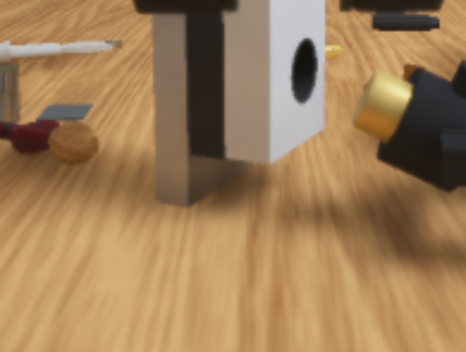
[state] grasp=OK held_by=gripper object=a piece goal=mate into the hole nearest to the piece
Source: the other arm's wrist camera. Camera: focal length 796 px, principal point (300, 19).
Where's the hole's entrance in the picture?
(304, 71)

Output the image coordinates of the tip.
(363, 97)

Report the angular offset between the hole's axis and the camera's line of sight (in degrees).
67°

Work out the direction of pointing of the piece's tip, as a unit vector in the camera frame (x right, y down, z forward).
[-0.91, -0.42, 0.02]

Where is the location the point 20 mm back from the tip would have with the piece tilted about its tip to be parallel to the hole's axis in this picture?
(435, 104)

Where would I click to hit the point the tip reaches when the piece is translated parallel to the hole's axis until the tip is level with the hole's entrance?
(288, 89)

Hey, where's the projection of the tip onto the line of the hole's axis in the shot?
(376, 77)

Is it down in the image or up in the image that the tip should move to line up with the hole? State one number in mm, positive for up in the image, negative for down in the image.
6

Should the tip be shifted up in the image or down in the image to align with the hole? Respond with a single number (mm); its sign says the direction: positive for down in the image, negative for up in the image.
-6

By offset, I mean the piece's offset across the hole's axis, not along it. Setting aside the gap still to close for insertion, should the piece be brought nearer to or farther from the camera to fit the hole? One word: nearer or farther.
farther

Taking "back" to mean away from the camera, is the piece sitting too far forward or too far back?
too far forward

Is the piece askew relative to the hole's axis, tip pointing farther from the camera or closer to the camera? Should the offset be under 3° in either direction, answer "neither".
Closer

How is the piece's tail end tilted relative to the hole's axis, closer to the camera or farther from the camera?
Farther

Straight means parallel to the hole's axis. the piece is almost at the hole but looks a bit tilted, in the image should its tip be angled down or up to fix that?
its tip should be angled down.
